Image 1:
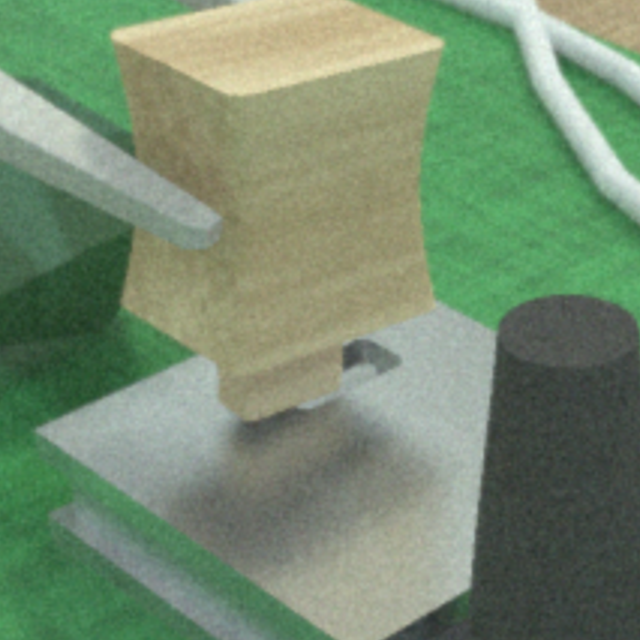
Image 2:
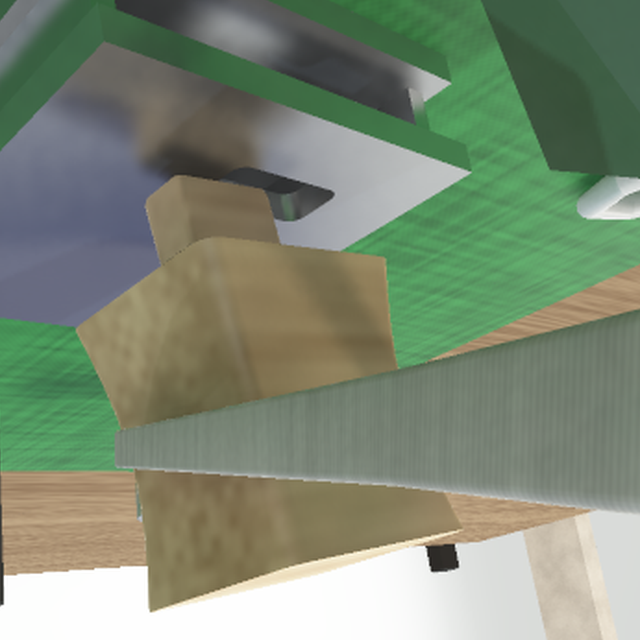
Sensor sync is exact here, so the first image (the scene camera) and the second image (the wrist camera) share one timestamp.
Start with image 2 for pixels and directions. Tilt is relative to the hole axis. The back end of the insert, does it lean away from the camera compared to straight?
Yes
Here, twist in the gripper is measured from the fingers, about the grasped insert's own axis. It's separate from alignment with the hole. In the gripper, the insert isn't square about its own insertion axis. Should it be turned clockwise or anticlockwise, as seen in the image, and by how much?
anticlockwise, 13°
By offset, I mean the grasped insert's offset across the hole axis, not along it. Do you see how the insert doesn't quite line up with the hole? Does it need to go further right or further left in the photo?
It needs to go further right.
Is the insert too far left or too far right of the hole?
left
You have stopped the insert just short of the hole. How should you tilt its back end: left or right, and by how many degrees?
Left, 5°
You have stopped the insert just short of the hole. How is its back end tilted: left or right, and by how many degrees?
Right, 5°
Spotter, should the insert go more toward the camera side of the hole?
No
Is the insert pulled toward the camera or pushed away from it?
pulled
